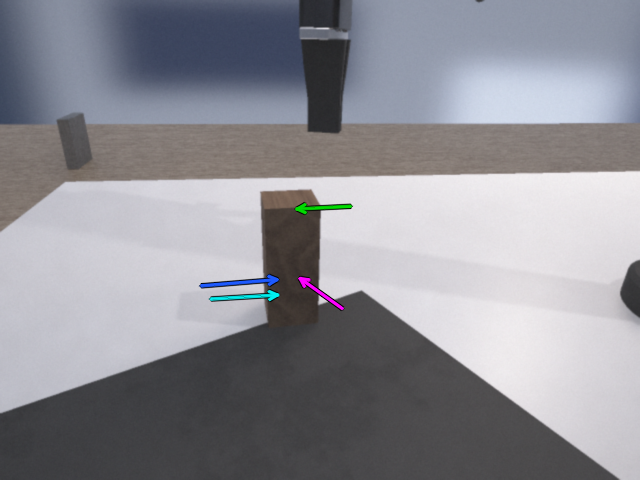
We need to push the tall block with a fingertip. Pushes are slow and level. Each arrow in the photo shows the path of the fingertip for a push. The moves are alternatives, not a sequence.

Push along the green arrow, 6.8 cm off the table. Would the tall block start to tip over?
Yes.

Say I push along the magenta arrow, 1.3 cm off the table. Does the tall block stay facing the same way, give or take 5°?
No.
